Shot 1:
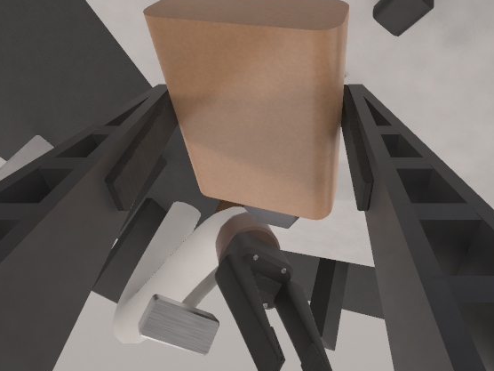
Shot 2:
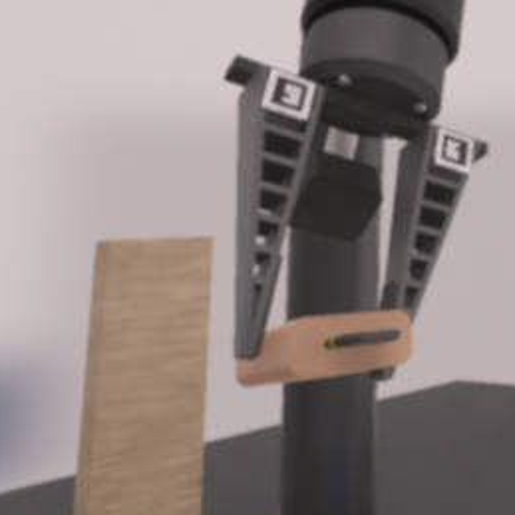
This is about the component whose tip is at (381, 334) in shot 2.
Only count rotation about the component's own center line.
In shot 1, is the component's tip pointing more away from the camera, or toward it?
away
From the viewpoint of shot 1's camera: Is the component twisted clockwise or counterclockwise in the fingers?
clockwise
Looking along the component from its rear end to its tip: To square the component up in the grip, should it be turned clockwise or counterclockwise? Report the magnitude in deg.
14.9 degrees counterclockwise
